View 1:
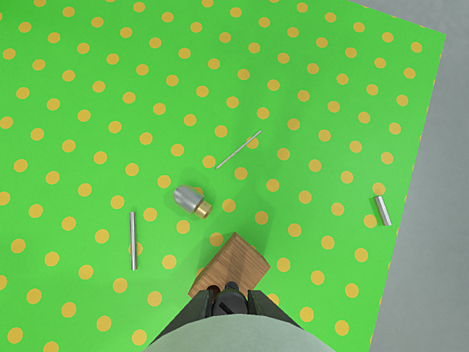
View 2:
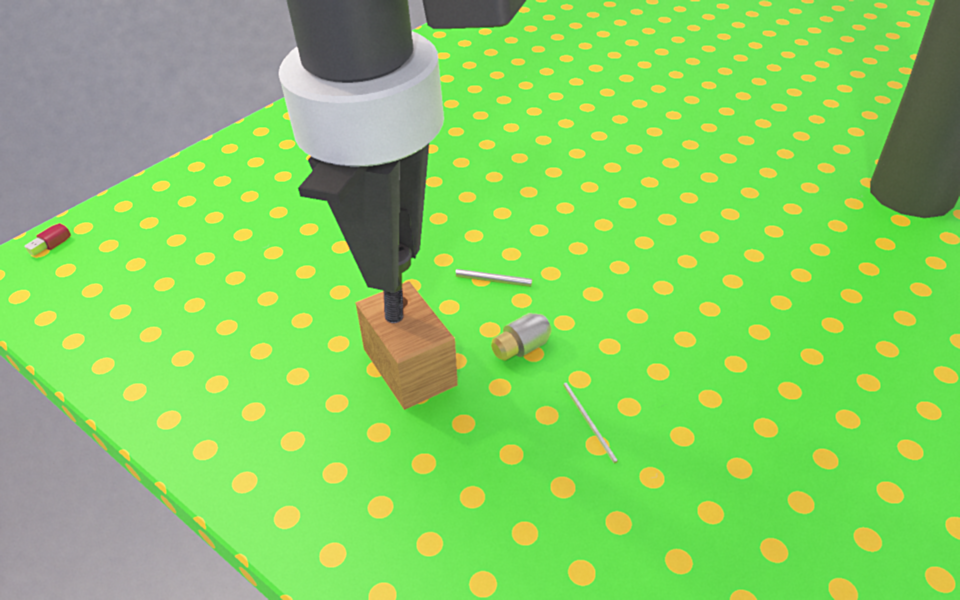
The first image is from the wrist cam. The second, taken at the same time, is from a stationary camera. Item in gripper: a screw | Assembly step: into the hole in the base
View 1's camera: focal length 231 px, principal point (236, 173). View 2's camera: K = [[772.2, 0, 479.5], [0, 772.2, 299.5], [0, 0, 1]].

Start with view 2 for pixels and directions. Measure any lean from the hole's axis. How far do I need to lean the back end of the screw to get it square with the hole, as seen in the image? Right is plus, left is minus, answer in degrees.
-4°
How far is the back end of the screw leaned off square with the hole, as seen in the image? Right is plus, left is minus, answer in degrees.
4°
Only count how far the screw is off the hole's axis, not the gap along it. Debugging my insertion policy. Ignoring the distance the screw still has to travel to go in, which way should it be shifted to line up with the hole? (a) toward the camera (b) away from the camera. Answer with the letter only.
b
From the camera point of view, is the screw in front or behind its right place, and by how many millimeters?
In front, 15 mm
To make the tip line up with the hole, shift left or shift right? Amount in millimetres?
4 mm right
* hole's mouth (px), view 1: (212, 294)
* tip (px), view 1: (231, 288)
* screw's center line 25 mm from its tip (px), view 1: (230, 298)
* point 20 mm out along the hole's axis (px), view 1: (211, 304)
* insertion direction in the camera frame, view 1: [-0.03, 0.16, 0.99]
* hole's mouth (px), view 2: (397, 300)
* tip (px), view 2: (394, 317)
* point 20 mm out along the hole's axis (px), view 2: (394, 276)
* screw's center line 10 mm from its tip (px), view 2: (393, 305)
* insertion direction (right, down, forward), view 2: [0.02, 0.72, 0.69]
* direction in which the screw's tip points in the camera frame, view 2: [-0.05, 0.73, 0.68]
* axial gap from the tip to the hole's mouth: 1 mm
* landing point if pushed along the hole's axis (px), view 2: (394, 317)
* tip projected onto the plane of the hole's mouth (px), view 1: (231, 288)
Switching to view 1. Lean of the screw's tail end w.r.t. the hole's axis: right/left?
left
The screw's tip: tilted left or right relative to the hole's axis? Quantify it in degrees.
2° right
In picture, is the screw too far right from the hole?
Yes
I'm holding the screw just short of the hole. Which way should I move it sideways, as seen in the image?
Left.
